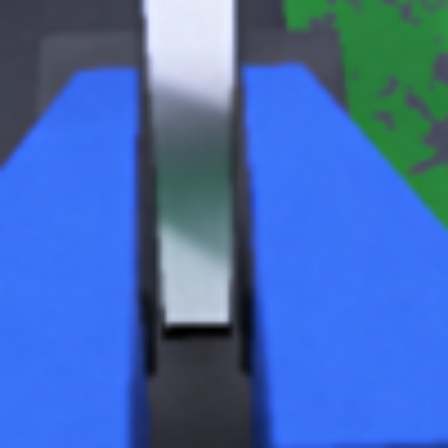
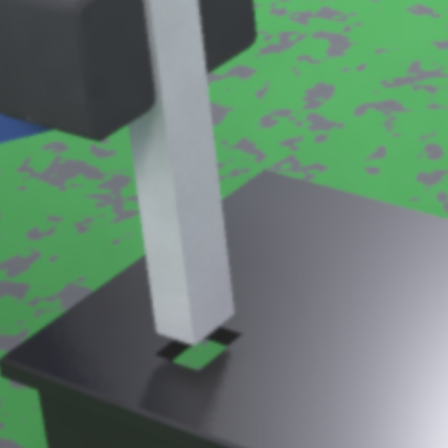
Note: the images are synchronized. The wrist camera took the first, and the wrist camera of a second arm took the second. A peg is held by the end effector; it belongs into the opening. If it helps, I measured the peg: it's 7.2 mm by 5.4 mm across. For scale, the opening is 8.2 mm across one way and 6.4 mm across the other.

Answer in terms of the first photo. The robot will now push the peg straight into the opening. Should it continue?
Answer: Yes. It's lined up and straight, so guide it straight in.
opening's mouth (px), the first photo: [196, 315]
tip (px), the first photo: [196, 302]
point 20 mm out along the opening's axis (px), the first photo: [194, 219]
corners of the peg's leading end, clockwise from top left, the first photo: [165, 283], [227, 281], [229, 322], [165, 323]
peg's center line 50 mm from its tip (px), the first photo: [189, 6]
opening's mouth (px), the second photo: [198, 344]
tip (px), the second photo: [195, 323]
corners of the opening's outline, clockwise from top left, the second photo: [153, 354], [199, 319], [243, 333], [198, 370]
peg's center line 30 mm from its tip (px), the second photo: [164, 82]
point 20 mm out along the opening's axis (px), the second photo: [179, 189]
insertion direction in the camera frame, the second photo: [0.07, 0.90, 0.42]
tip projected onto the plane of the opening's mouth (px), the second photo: [198, 344]
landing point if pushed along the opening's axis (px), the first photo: [197, 314]
